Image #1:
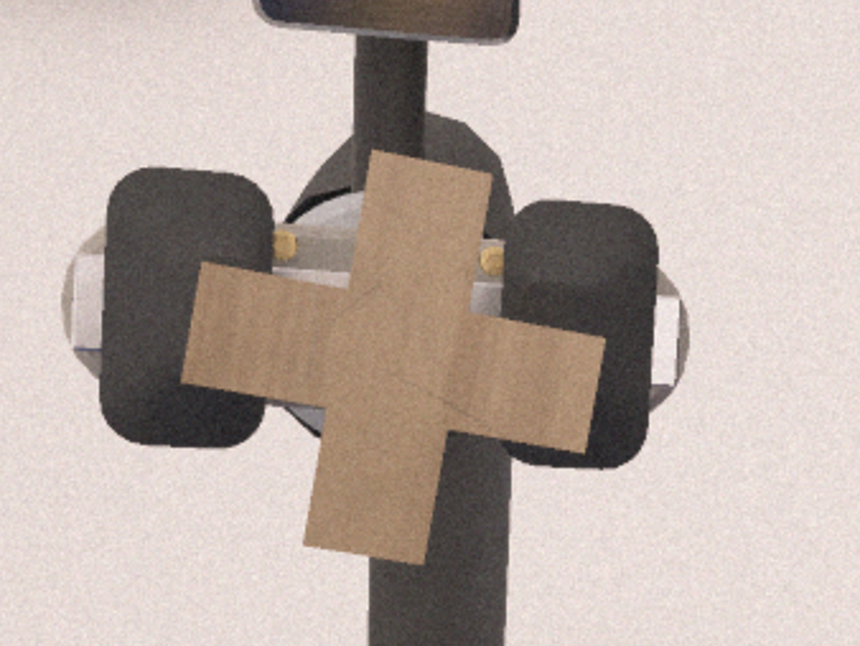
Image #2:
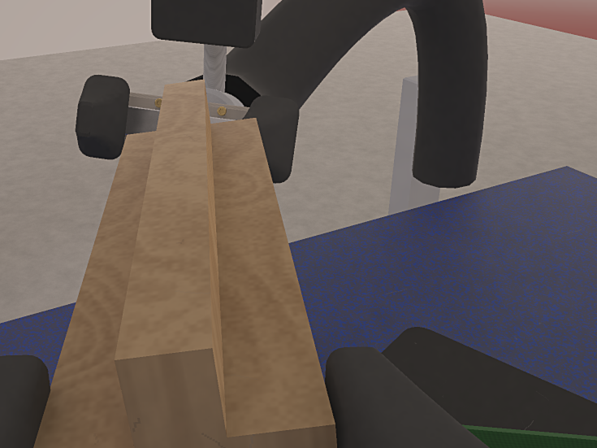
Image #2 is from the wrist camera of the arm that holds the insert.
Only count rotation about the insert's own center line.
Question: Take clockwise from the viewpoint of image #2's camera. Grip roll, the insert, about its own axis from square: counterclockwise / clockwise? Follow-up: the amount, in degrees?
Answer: 7 deg counterclockwise
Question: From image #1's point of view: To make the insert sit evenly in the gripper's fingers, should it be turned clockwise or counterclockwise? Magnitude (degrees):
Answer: 7 deg counterclockwise
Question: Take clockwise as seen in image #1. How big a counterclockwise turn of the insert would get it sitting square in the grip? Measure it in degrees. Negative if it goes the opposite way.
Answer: +7
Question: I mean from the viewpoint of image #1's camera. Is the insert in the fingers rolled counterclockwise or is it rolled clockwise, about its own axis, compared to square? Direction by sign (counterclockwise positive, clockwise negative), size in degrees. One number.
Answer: -7
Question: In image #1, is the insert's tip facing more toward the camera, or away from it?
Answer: toward
